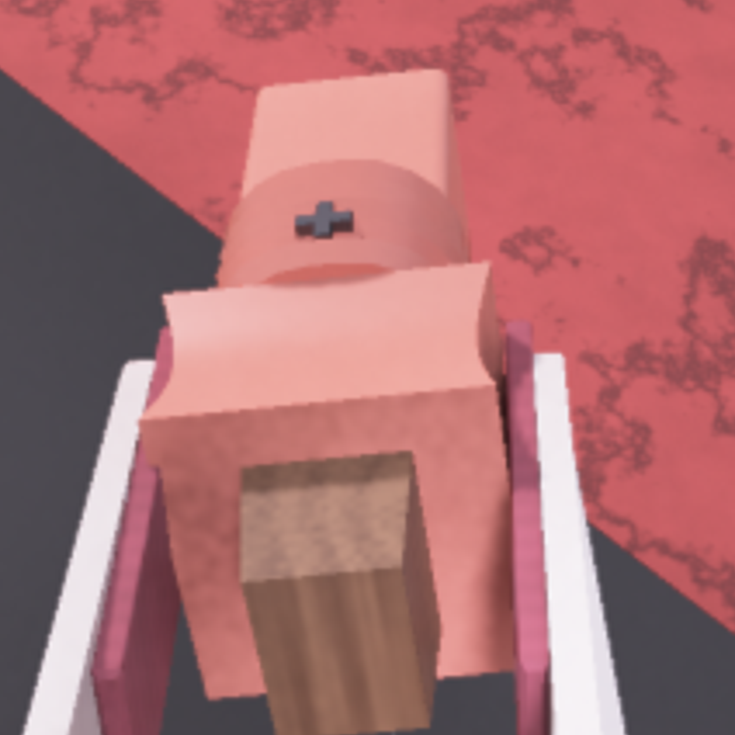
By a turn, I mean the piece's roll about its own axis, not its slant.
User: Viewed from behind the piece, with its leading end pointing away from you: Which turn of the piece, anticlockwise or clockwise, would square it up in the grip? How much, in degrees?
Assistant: Clockwise, 5°
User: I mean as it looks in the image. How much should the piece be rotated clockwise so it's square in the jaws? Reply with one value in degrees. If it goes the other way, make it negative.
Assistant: +5
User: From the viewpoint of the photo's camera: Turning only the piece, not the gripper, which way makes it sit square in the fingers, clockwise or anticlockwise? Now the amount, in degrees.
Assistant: Clockwise, 5°
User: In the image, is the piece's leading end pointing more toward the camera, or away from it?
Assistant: Away
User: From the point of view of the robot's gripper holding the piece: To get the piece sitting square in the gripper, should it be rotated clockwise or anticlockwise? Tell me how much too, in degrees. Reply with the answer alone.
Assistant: Clockwise, 5°
